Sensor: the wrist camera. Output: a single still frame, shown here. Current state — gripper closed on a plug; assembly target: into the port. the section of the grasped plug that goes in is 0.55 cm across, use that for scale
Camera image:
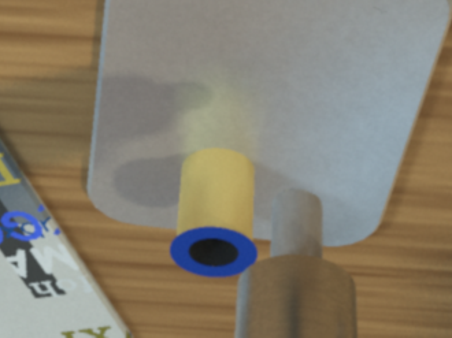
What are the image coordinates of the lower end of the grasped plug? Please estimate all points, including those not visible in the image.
[297, 198]
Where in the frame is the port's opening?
[213, 252]
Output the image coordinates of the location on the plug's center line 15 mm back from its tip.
[296, 324]
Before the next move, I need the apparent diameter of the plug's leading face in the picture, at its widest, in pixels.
35 px
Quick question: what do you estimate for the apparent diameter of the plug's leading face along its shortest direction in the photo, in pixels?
21 px
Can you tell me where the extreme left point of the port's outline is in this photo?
[188, 251]
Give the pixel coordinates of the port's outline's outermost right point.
[238, 253]
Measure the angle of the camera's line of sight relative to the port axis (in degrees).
57°
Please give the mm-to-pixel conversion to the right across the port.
8.1
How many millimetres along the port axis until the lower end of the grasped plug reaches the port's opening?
5.6 mm
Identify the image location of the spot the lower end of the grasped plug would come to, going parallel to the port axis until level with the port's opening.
[297, 156]
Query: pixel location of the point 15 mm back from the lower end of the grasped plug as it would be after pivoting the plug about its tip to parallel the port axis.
[297, 325]
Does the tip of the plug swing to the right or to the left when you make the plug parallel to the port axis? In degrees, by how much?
0°
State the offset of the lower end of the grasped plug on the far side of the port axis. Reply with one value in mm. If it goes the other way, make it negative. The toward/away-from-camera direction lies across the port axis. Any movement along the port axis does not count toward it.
-19.7
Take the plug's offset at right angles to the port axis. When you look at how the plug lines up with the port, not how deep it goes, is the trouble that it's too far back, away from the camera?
No
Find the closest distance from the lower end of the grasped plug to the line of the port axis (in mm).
21.9 mm
